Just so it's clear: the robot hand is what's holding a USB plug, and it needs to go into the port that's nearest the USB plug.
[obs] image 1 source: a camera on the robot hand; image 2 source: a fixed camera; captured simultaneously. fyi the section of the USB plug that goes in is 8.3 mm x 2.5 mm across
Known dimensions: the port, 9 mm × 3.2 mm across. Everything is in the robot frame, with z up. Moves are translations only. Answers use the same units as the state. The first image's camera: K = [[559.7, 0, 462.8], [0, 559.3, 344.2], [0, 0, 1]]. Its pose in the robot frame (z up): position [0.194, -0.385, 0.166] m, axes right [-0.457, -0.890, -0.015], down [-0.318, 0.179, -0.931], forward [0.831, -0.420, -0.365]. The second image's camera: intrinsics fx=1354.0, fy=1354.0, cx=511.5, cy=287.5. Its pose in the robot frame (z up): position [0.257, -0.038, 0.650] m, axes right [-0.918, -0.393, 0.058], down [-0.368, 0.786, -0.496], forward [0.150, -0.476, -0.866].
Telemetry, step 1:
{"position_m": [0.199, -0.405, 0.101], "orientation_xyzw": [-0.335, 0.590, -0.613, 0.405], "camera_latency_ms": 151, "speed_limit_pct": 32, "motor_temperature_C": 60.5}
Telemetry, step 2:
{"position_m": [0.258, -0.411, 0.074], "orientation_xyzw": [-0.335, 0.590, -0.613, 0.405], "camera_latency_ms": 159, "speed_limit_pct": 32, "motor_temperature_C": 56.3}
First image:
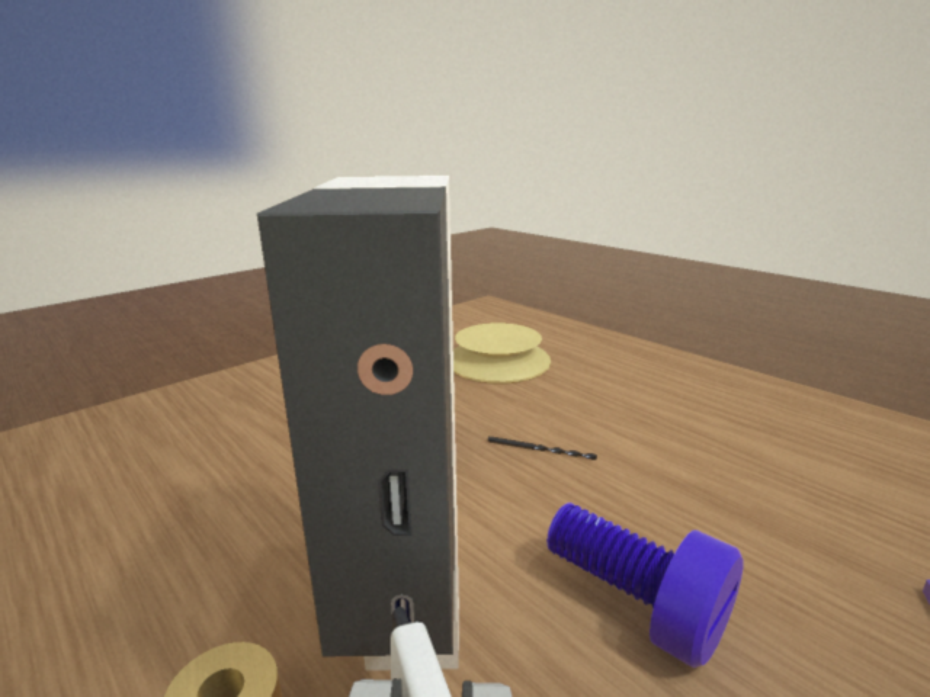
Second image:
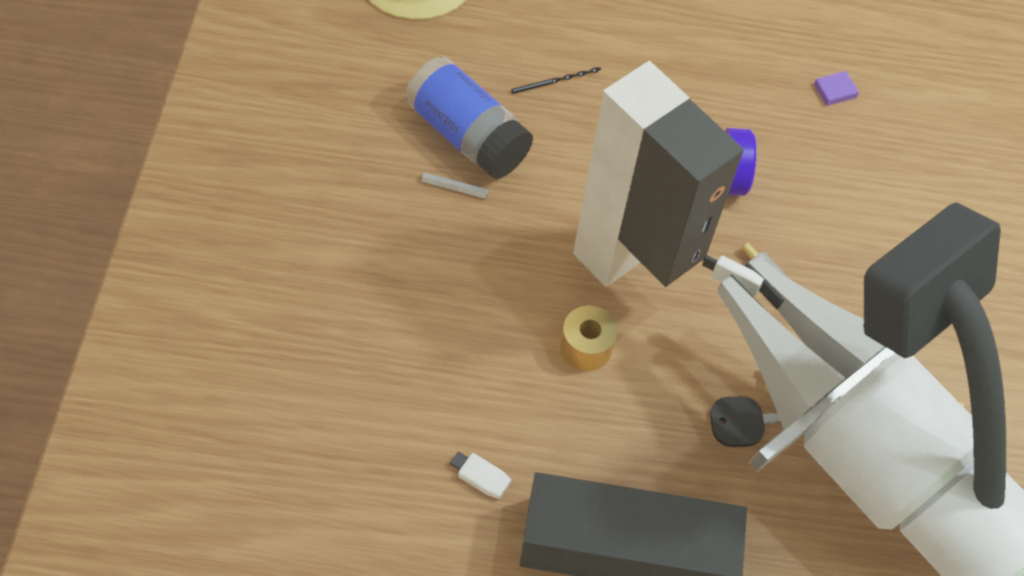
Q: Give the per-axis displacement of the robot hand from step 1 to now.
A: [0.059, -0.006, -0.027]
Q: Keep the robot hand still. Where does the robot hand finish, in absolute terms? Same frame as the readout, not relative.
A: [0.258, -0.411, 0.074]
